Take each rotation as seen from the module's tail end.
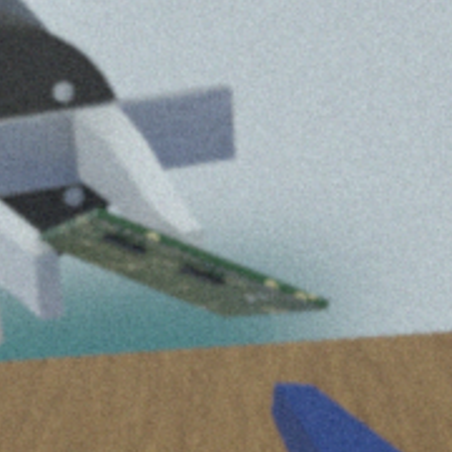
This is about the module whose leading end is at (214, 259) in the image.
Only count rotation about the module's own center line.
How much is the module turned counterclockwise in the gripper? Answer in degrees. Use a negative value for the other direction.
31
